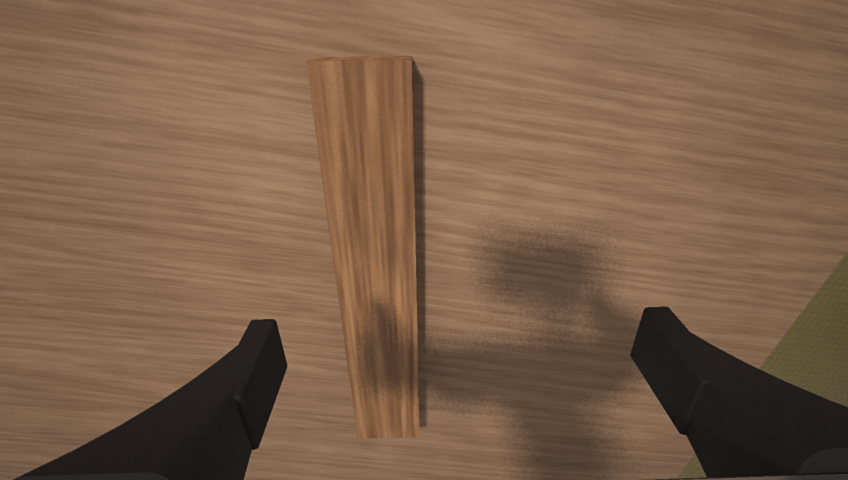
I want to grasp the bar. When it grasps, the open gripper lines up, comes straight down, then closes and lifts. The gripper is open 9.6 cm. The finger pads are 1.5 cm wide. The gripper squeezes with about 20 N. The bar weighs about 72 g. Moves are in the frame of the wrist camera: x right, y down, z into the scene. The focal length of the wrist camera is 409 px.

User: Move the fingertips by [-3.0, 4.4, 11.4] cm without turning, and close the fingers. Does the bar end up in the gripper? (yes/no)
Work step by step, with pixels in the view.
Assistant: Open fingertips: [299, 370] and [474, 365]
Their height above the table: 0.9 cm
Way in: clear.
The fingers overlap it by 0.7 cm from their tips.
Width at the pads: 3.6 cm
Once gripped, the pads press on it head-on.
Weight: about 72 g
Center of mass: [378, 288], 5.3 cm horizontally from the middle of where it's gripped
The pads can hold that.
Answer: yes

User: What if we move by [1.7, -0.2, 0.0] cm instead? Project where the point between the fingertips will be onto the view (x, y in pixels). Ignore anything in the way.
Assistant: [521, 330]

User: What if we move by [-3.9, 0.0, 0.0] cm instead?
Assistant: [316, 337]

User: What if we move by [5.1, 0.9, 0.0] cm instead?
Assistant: [648, 371]

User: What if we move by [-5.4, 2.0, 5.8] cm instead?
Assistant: [316, 351]
